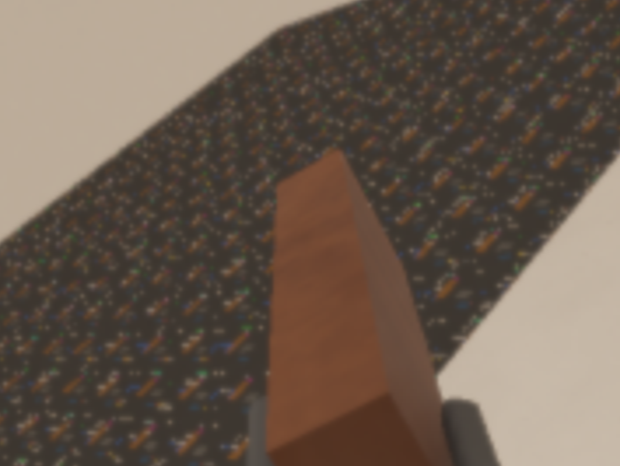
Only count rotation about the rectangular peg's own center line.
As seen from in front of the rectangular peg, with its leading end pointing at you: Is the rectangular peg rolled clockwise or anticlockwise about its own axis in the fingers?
clockwise
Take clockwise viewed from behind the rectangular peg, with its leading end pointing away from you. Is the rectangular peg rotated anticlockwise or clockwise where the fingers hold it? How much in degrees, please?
anticlockwise, 30.6°
